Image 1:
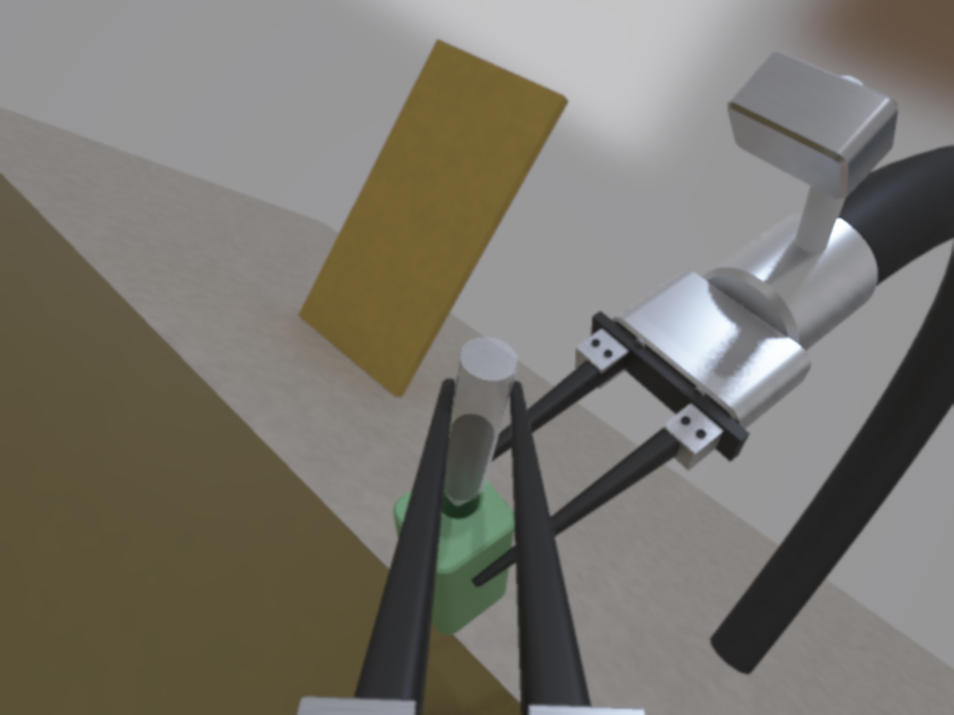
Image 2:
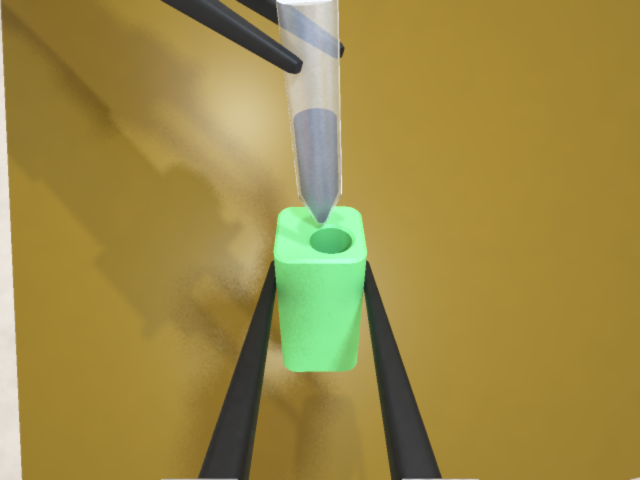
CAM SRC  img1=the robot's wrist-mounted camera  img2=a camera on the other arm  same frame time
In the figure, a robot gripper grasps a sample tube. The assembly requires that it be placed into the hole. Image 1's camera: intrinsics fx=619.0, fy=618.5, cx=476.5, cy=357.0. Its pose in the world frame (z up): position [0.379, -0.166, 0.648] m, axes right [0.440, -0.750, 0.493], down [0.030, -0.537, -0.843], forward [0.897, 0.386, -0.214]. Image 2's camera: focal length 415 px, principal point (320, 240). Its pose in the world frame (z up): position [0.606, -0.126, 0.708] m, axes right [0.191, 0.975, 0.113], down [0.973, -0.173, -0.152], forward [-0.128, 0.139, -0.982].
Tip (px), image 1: (457, 500)
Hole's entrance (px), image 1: (458, 497)
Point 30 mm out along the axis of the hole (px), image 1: (457, 453)
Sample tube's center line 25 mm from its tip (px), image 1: (465, 463)
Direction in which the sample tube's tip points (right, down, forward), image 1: [-0.14, 0.67, 0.73]
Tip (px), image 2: (321, 221)
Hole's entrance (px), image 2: (330, 238)
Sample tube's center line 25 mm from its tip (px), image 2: (318, 167)
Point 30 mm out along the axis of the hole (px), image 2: (332, 168)
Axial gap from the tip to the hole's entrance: 5.7 mm
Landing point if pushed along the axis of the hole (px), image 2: (321, 233)
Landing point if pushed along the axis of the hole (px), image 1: (457, 508)
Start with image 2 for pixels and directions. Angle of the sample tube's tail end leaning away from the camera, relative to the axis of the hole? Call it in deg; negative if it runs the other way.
-6.6
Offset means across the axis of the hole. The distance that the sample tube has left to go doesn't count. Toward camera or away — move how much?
2.9 mm toward the camera.
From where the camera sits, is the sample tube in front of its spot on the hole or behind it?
behind
